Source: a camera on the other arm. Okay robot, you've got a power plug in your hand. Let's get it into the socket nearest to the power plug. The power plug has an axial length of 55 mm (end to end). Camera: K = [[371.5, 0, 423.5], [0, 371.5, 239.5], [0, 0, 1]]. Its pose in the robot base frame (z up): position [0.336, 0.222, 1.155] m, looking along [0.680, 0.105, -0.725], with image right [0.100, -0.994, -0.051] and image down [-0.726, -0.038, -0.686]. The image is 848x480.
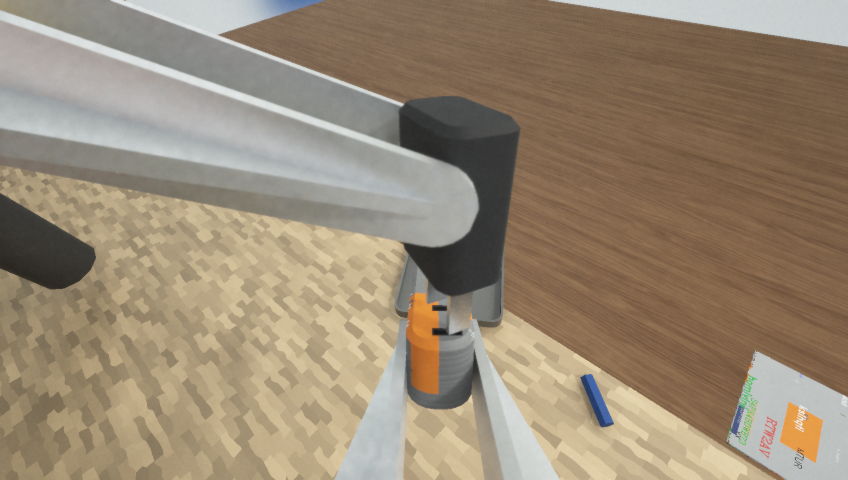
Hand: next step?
Tilt the power plug's rear end 13° to the far side, pivoting on its tip. Twist it 26° clockwise, as seen from its rear end. Shift the power plug 3.4 mm to the far side. Then push it straight in.
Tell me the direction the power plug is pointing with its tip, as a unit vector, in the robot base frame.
[-0.24, 0.02, -0.97]
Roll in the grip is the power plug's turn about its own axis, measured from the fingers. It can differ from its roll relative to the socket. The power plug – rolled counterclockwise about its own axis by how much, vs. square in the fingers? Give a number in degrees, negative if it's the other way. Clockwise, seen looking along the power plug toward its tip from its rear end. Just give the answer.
24
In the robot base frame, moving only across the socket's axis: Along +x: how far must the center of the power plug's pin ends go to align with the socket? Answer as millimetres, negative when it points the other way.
3.1
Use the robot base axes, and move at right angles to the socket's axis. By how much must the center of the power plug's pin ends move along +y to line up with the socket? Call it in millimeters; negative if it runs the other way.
0.2
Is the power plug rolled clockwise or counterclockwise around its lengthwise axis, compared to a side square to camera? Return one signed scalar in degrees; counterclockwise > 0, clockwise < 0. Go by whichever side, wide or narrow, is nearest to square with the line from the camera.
30
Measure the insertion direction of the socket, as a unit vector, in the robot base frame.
[-0.45, 0.00, -0.89]
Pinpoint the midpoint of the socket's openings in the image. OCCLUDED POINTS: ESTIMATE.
(446, 319)
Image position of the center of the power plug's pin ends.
(446, 314)
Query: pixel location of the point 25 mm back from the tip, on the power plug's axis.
(449, 238)
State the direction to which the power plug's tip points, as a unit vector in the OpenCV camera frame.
[0.00, 0.84, 0.54]
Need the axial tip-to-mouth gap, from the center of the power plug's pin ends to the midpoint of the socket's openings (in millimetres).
3.6
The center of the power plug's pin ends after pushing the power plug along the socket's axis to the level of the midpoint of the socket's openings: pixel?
(446, 325)
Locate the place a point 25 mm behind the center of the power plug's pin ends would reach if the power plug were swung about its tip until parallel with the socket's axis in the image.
(448, 228)
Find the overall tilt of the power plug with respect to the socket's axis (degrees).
13
